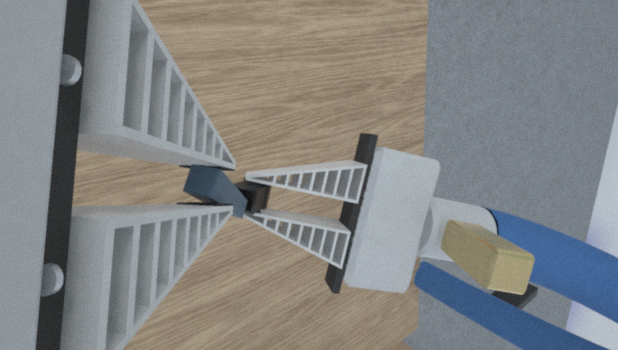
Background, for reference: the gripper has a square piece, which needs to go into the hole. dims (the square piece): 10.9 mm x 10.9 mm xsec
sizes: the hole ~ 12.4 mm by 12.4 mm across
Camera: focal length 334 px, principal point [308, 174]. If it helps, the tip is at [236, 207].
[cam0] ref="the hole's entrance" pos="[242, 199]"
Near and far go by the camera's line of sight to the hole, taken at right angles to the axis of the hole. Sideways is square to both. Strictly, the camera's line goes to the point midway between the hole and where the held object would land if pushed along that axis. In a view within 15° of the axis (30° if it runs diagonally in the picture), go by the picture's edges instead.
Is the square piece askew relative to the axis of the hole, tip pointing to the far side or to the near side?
Far side
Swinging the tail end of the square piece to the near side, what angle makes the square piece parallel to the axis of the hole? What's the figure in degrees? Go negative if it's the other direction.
-16
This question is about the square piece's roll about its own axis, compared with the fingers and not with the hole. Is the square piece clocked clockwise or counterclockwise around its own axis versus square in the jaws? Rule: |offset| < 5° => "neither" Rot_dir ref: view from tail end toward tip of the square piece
Clockwise
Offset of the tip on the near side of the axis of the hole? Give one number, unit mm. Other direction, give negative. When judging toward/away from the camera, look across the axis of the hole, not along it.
-1.8
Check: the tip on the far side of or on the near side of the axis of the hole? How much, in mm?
1.8 mm to the far side
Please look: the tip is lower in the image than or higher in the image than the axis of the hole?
Lower
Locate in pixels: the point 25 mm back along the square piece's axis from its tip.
[228, 201]
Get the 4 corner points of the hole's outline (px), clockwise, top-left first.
[235, 187], [254, 192], [250, 211], [231, 206]
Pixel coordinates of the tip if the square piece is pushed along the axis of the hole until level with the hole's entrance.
[242, 204]
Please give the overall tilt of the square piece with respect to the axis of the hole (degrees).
19
